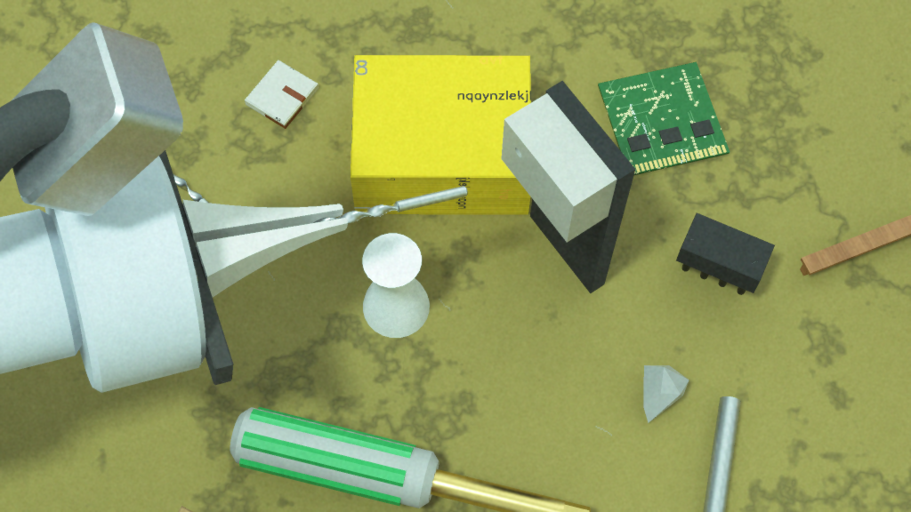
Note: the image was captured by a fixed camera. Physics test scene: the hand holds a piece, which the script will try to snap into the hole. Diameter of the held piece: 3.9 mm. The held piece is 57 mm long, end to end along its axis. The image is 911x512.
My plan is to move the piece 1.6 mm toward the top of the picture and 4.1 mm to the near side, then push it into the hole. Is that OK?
Not yet. Tilt the piece's rear end 18 degrees toward the bottom of the picture and 5 degrees to the far side, pivoting on its leading end. Then make that move, and guide it straight in.
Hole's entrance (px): (518, 152)
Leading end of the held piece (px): (465, 190)
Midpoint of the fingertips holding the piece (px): (344, 216)
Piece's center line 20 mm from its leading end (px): (412, 203)
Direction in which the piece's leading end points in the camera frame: [0.92, -0.23, 0.31]
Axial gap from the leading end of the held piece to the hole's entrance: 22.3 mm
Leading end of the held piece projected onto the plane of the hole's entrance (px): (517, 158)
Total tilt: 18 degrees
